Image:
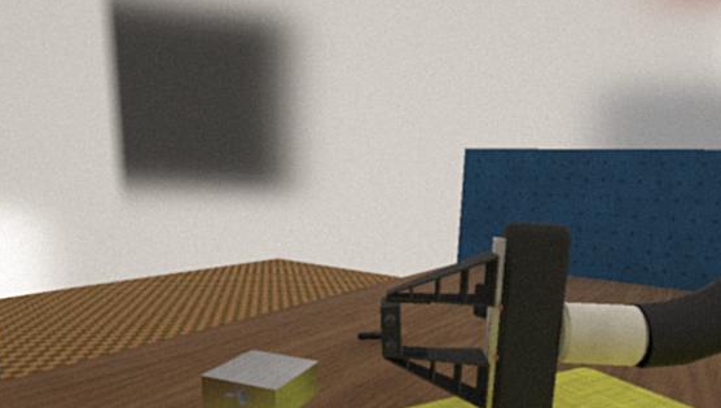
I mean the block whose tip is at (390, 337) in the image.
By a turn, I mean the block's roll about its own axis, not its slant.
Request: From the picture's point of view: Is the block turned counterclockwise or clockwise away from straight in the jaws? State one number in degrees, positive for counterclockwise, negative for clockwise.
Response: +5
